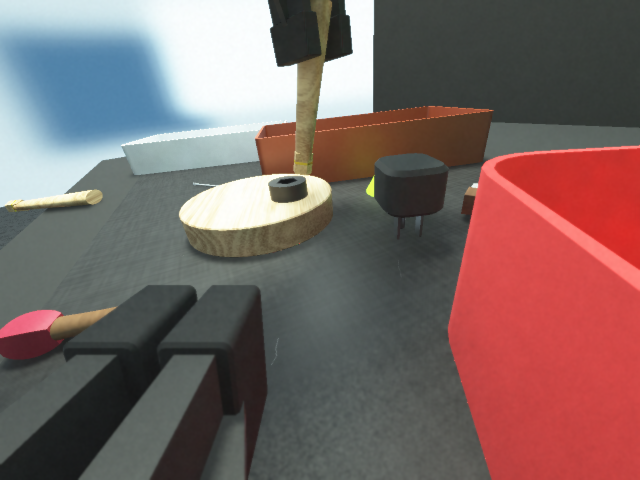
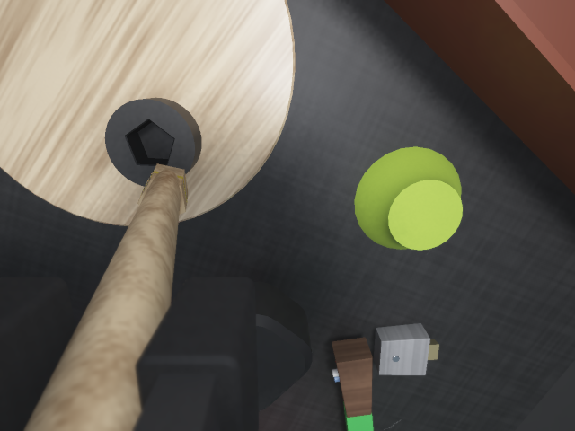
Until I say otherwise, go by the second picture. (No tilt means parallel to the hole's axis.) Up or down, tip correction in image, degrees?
Down 8°
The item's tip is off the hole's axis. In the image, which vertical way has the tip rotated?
Up
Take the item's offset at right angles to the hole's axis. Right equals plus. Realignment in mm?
-5.4 mm
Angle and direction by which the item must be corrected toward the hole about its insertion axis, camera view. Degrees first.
23° clockwise
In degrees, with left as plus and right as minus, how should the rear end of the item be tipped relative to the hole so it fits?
+9°
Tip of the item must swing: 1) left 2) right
2
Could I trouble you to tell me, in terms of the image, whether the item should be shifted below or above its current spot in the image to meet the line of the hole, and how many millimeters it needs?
Above, 9.5 mm
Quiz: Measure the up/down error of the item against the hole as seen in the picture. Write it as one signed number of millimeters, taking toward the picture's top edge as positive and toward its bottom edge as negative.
-9.5 mm
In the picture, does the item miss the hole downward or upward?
It misses downward in the picture.
